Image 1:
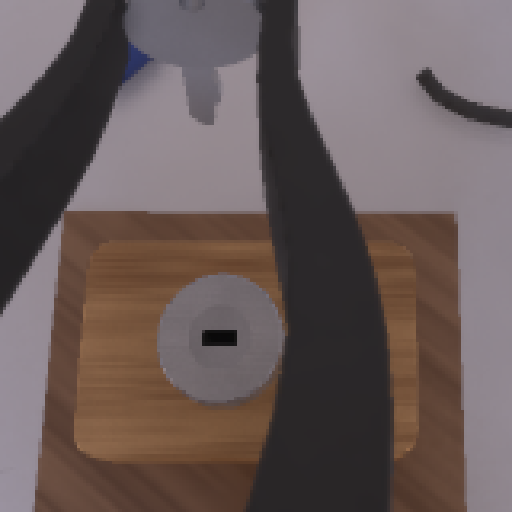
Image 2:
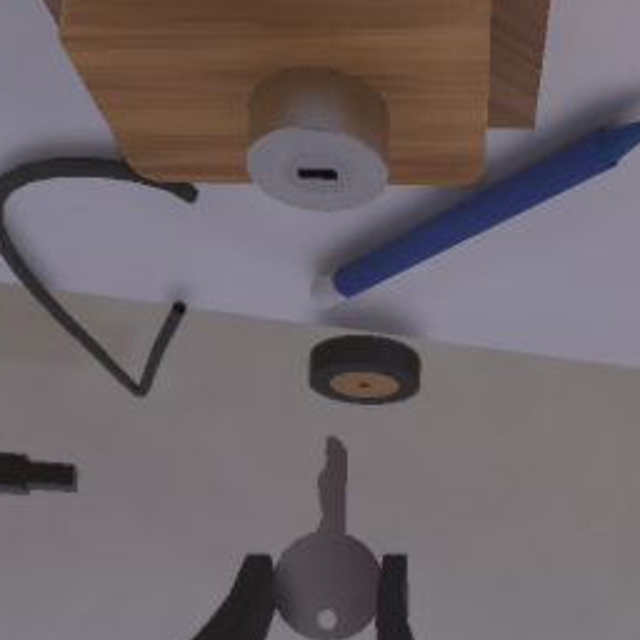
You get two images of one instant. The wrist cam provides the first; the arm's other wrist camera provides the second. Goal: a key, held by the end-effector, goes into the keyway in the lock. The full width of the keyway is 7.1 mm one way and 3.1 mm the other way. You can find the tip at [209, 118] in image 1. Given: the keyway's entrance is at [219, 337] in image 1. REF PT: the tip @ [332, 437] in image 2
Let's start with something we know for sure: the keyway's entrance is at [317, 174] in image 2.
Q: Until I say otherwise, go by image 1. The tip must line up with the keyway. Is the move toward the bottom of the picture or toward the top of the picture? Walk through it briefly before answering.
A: Tip at [209, 118], keyway at [219, 337]
Gap along the axis ≈ 38.2 mm
Pushed straight in, it lands at [228, 172]
Its miss has a component of 165.1 px toward the top of the picture
Scale that way ≈ 4.86 px/mm
Offset = 165.1 / 4.86 = 34.0 mm
Answer: Down
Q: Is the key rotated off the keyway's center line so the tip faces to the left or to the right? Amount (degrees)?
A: Left, 1°
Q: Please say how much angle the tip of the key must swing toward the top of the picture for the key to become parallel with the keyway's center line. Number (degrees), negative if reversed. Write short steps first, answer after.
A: Tip at [209, 118]
30 mm back along its center line: [196, 23]
If it were straight, that would be at [190, 61]
The difference has a component of 40.5 px toward the top of the picture
At about 5.79 px/mm, that's 40.5 / 5.79 = 7.0 mm
Its back end leans asin(7.0 / 30) = 13° that way, so its tip points toward the bottom of the picture
Answer: 13
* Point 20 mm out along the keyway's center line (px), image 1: [209, 323]
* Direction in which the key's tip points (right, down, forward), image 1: [-0.03, 0.60, 0.80]
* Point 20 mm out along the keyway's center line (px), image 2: [312, 276]
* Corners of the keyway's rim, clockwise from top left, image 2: [296, 168], [336, 169], [338, 179], [299, 178]
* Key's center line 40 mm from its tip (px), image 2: [328, 628]
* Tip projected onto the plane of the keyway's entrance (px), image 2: [339, 267]
